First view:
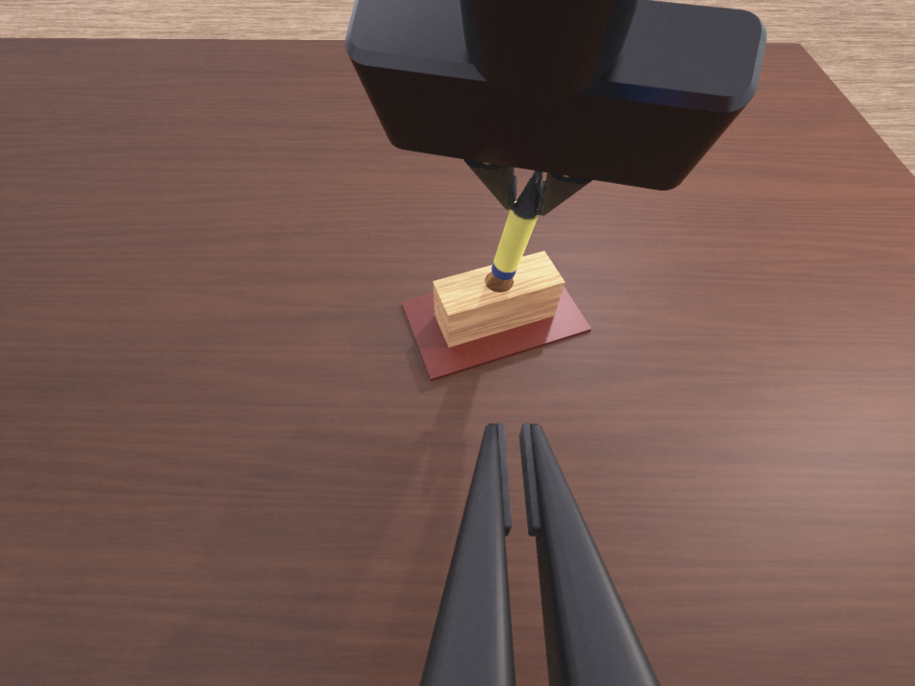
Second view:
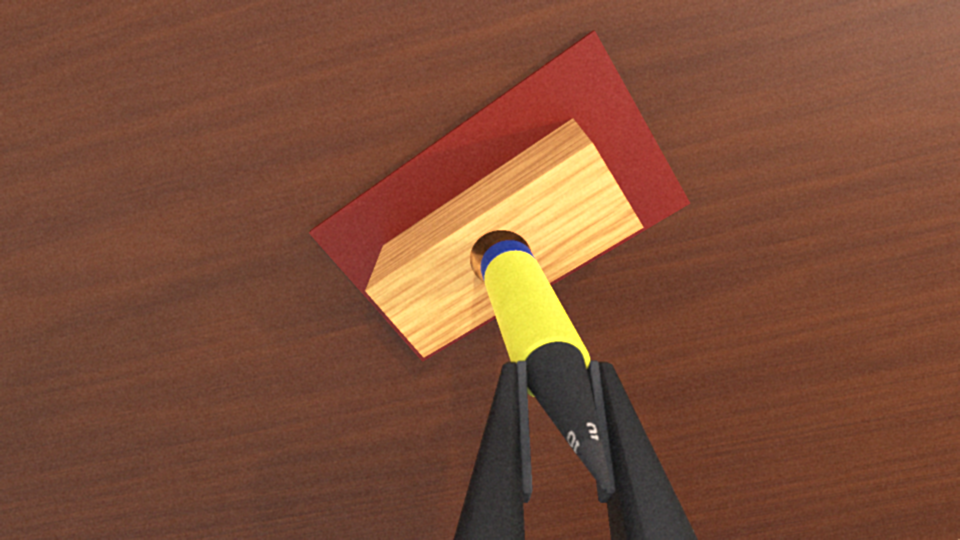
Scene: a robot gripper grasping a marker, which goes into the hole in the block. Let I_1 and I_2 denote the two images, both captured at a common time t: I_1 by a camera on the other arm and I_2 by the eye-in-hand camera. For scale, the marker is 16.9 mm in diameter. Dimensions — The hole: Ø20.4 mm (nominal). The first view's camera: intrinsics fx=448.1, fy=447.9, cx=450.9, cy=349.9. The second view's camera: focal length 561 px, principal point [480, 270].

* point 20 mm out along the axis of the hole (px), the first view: [501, 261]
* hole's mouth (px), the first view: [499, 281]
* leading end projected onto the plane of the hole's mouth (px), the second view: [505, 253]
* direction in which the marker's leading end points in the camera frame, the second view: [-0.15, -0.43, 0.89]
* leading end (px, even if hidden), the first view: [502, 271]
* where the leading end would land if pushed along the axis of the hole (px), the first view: [501, 279]
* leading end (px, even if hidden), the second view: [506, 264]

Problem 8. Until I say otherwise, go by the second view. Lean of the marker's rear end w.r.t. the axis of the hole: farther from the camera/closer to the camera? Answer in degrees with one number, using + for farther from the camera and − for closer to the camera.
+1

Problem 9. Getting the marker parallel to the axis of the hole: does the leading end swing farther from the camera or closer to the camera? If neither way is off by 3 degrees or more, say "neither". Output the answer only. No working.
neither
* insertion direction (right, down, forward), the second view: [0.00, -0.43, 0.90]
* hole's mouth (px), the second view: [500, 258]

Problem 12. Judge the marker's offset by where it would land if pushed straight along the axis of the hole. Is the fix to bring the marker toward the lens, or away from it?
Away from the lens, 1.9 mm.

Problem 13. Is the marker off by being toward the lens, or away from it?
Toward the lens, 1.9 mm.
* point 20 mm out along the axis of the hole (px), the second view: [503, 287]

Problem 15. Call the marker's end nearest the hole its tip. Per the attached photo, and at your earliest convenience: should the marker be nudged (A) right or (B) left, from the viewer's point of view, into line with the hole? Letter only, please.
B

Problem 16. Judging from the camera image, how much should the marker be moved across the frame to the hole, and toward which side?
1.7 mm toward the left
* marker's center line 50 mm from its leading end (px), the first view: [522, 216]

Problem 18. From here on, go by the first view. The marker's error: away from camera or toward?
Away from the camera.

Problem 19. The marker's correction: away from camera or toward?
Toward the camera.

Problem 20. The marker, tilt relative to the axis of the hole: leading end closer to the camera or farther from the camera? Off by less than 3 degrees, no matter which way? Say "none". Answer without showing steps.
none

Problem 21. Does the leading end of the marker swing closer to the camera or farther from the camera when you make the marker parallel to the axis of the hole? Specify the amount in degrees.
closer, 1 degree
